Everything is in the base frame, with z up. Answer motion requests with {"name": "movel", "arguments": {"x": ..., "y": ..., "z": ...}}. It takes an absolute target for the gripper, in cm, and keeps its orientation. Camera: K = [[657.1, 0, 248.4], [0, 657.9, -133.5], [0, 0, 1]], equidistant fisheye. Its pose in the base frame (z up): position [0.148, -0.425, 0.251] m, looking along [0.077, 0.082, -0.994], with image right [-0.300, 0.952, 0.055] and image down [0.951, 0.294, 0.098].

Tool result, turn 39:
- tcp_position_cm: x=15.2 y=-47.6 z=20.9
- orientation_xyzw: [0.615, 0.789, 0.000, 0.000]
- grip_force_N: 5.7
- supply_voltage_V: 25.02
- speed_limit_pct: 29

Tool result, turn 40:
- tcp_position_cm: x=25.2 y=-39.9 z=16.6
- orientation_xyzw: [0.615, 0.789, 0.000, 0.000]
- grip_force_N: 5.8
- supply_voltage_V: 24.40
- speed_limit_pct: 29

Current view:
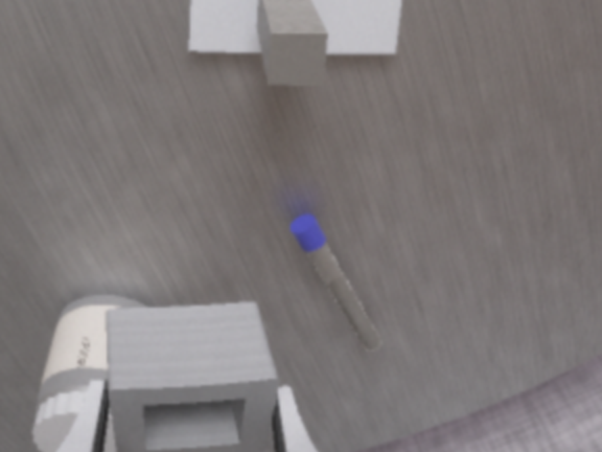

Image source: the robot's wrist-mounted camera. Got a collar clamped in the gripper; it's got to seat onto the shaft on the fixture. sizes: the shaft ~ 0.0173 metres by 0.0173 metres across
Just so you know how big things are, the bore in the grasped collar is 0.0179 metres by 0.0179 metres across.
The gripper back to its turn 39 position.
{"name": "movel", "arguments": {"x": 15.2, "y": -47.6, "z": 20.9}}
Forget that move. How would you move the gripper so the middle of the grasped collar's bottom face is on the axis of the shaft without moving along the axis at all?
{"name": "movel", "arguments": {"x": 21.4, "y": -37.6, "z": 16.6}}
